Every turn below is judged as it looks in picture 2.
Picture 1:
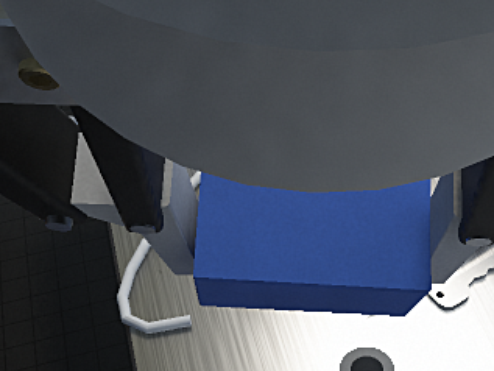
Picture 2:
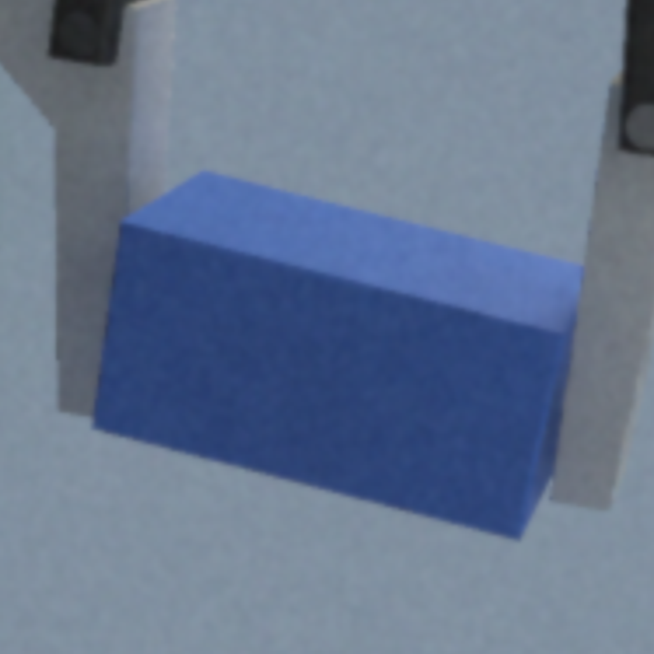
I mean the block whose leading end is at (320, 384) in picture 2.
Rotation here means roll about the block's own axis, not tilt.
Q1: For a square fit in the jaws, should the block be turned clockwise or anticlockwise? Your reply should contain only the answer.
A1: Anticlockwise
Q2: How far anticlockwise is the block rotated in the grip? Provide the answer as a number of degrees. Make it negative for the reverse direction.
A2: -5
